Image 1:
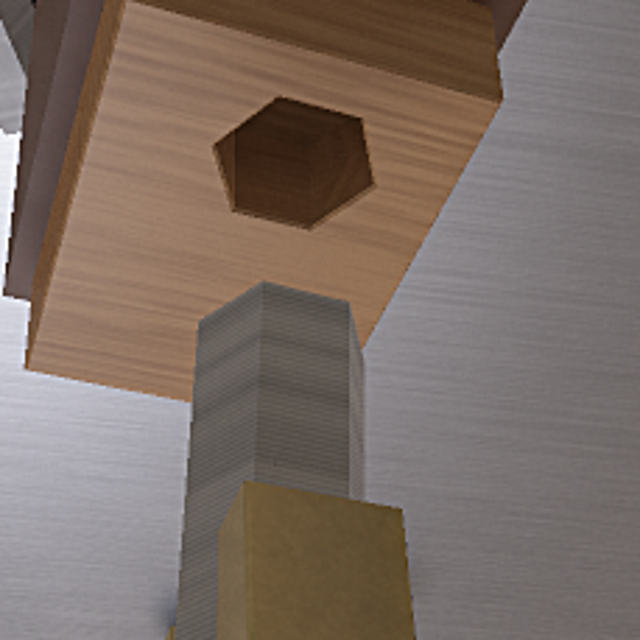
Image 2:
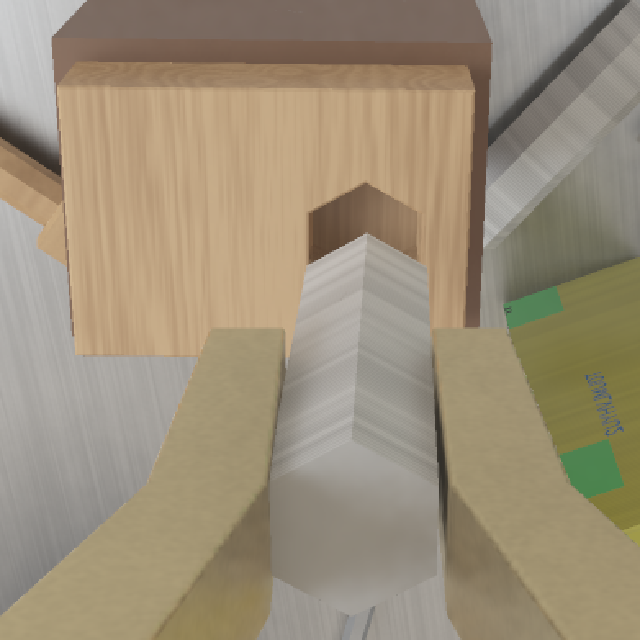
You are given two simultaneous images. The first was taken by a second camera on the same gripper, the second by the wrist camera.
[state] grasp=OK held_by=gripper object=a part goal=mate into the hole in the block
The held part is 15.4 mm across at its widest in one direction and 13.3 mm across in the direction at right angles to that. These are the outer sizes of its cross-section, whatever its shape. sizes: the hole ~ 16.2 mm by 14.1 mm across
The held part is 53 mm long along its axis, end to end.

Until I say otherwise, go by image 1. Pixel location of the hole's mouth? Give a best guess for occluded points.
(295, 166)
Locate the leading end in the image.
(282, 341)
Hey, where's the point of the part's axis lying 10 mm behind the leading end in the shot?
(279, 432)
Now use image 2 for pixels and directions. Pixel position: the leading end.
(366, 299)
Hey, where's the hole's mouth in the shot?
(365, 245)
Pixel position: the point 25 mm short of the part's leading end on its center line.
(360, 387)
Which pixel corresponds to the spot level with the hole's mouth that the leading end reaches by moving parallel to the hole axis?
(365, 231)
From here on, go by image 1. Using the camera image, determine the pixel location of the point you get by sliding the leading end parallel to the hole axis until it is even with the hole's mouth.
(278, 161)
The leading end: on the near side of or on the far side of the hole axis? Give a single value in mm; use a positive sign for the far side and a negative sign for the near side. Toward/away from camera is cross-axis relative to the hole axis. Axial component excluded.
-1
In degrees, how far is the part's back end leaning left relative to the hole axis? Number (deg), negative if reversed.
3
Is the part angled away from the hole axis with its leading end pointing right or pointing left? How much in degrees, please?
right, 3 deg
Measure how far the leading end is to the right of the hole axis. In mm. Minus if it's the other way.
-2
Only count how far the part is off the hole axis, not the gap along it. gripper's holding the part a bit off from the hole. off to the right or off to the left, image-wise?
to the left
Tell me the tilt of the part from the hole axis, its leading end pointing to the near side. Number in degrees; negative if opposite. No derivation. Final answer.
1
